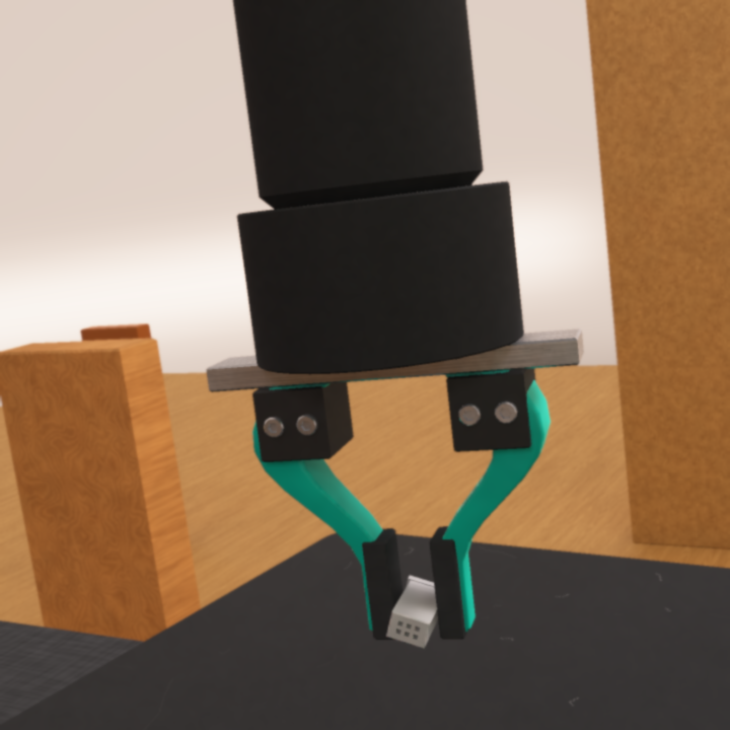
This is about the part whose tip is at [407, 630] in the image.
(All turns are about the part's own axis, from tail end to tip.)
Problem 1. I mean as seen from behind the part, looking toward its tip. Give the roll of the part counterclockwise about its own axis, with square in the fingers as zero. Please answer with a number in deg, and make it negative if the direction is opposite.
+20
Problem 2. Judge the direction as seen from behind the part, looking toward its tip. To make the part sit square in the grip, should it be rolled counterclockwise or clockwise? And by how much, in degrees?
Clockwise, 20°
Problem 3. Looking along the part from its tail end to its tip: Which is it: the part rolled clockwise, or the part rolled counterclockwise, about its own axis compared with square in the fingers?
Counterclockwise
